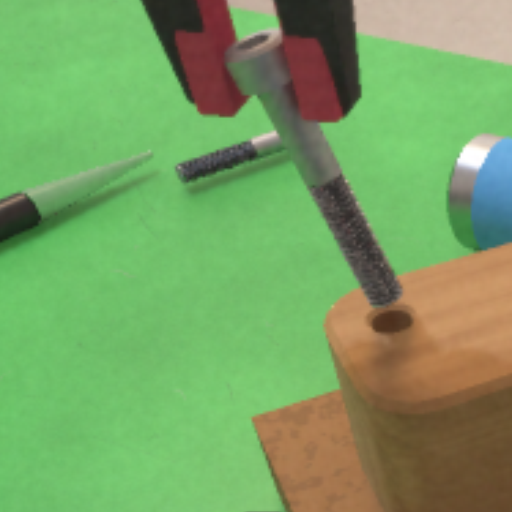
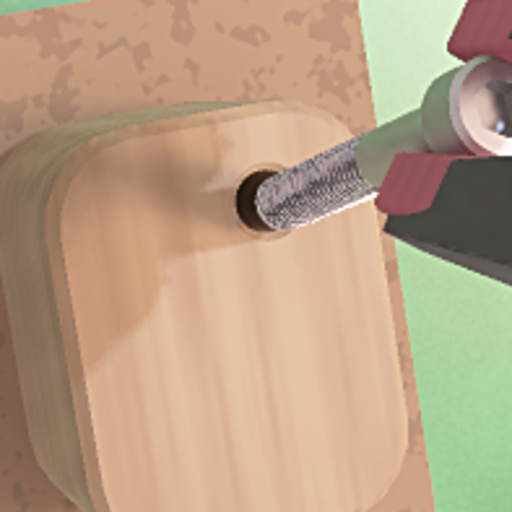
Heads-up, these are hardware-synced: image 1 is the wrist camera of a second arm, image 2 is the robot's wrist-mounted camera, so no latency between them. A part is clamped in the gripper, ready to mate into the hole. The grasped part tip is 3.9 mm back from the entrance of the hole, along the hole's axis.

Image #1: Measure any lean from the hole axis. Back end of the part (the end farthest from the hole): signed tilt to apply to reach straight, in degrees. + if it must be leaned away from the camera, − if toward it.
-5.9°

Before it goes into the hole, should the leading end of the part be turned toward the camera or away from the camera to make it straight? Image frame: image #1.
away

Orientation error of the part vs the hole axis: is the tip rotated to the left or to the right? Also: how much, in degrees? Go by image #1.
14.1° right

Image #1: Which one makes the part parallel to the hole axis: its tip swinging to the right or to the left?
Left
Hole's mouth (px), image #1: (391, 318)
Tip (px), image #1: (387, 297)
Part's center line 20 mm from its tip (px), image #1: (329, 187)
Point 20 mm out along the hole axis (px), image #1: (367, 208)
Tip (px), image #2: (280, 203)
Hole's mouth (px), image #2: (267, 201)
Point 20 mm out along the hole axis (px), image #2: (337, 212)
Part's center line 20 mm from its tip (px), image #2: (372, 163)
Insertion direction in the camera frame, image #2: [-0.28, -0.04, 0.96]
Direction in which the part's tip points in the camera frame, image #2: [-0.37, 0.20, 0.91]
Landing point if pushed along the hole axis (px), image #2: (267, 201)
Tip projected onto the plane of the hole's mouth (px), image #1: (391, 318)
